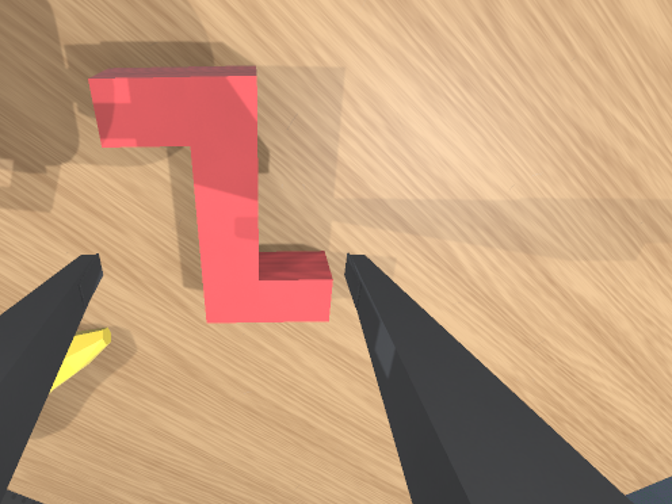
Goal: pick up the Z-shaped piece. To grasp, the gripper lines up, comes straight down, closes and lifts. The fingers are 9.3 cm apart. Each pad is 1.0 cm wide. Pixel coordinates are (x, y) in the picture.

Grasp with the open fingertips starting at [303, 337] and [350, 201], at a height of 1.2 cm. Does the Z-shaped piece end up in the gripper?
Yes
